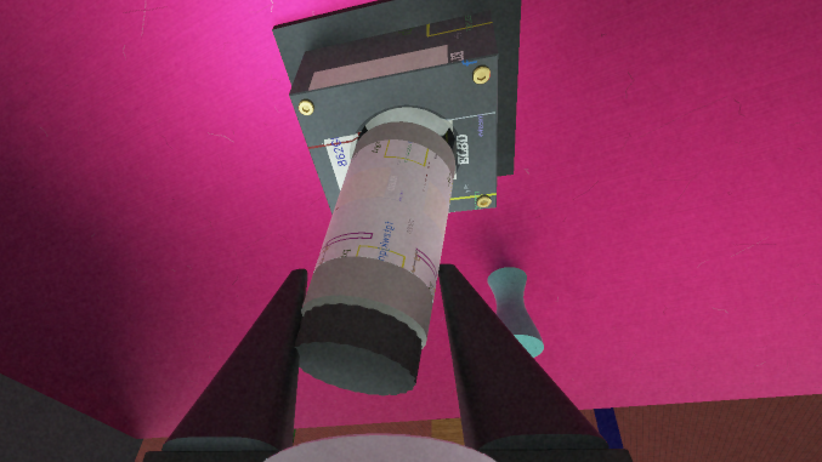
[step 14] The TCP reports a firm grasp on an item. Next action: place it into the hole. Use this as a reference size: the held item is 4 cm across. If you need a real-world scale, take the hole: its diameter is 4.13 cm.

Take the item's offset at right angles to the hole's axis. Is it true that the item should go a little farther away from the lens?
Yes

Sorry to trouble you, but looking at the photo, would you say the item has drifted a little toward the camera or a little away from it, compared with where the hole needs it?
toward

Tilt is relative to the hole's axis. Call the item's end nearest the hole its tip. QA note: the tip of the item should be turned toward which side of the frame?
Left

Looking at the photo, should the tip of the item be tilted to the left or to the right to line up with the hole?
To the left.

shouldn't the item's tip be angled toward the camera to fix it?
no

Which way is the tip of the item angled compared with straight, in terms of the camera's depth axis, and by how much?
Toward the camera, 7°

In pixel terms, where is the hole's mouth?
(404, 157)

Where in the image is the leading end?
(404, 161)

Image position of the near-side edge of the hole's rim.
(407, 110)

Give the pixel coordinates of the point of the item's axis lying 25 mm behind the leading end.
(392, 208)

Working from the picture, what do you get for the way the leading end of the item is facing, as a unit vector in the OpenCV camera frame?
[0.24, -0.84, 0.49]

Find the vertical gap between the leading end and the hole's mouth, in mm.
6

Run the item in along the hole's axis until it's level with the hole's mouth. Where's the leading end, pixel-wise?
(404, 151)

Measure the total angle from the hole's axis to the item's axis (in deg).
10
